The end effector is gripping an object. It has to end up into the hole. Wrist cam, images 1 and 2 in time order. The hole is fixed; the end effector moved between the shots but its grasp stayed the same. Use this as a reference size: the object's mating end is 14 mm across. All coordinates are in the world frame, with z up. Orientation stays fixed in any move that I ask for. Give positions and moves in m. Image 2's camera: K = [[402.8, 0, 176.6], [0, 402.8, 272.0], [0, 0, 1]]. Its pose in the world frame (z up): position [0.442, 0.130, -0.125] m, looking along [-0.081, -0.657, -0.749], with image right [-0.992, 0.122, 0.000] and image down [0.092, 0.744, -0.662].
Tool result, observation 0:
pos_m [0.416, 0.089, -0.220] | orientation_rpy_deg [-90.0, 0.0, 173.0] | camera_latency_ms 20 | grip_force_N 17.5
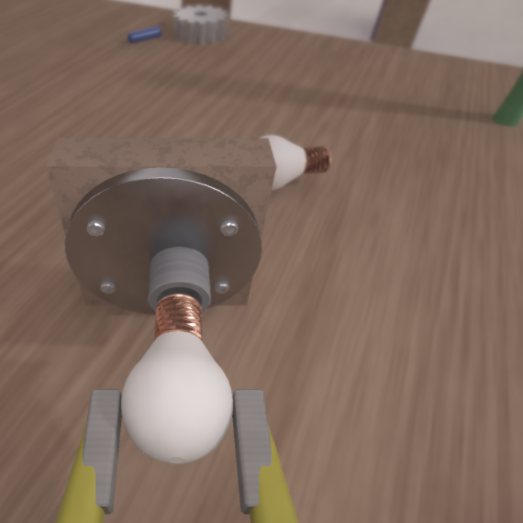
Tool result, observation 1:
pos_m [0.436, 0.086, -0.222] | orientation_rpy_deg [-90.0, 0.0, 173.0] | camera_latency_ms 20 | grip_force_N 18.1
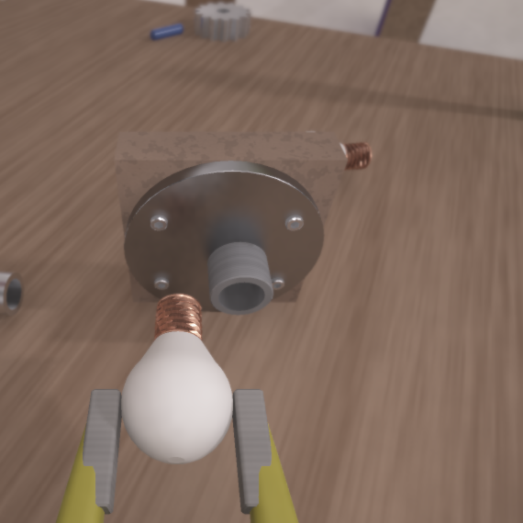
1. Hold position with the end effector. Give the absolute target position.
[0.436, 0.086, -0.222]

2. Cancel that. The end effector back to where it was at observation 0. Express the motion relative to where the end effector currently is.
[-0.020, 0.003, 0.002]
